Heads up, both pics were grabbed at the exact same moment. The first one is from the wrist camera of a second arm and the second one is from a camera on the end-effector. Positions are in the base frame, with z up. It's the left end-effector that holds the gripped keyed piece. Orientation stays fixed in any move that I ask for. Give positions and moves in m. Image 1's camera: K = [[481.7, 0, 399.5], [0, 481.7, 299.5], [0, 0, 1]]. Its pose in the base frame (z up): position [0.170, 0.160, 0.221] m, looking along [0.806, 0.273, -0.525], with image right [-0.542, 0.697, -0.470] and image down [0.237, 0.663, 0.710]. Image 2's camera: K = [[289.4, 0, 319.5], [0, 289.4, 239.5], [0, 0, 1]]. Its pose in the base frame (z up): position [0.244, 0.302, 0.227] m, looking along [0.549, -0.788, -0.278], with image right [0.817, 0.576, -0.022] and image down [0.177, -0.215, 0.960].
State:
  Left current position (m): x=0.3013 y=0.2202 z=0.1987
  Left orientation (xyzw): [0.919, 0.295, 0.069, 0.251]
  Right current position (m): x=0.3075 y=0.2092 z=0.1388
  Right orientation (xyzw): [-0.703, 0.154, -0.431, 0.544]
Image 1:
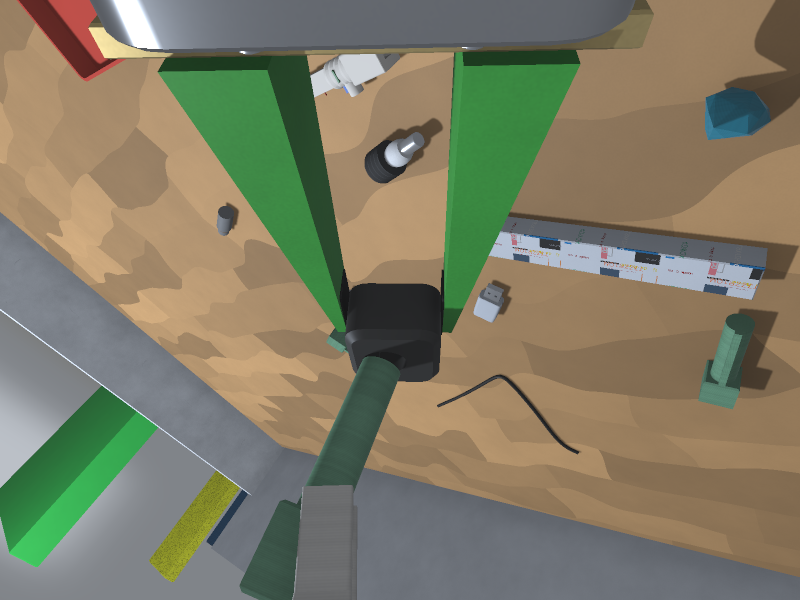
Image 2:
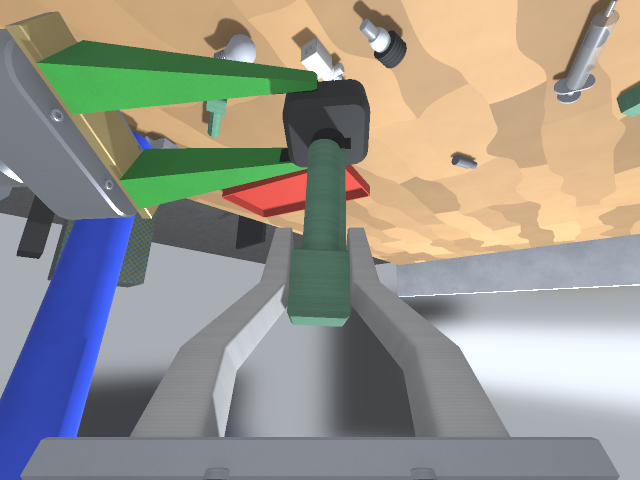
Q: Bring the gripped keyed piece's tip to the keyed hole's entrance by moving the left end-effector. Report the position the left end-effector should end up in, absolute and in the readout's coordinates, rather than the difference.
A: x=0.3027 y=0.2207 z=0.1957
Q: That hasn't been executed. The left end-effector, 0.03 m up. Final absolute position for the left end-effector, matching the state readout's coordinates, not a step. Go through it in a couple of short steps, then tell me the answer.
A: Now at x=0.3013 y=0.2202 z=0.1987
Move by x=0.0000 y=0.0000 z=0.0300
x: 0.3013 + 0.0000 = 0.3013
y: 0.2202 + 0.0000 = 0.2202
z: 0.1987 + 0.0300 = 0.2287
=> x=0.3013 y=0.2202 z=0.2287
